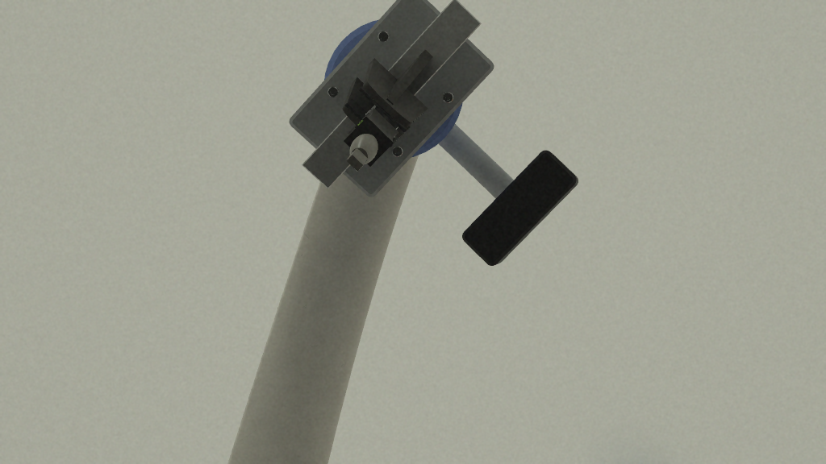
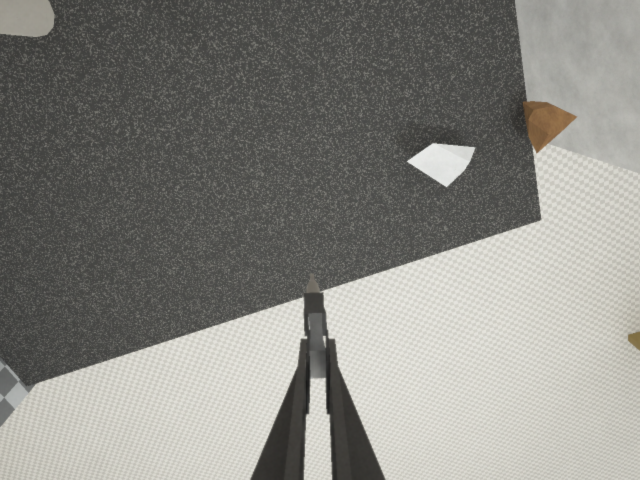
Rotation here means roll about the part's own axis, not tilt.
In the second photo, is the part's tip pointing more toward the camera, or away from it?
Away
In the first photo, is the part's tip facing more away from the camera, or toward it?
Toward
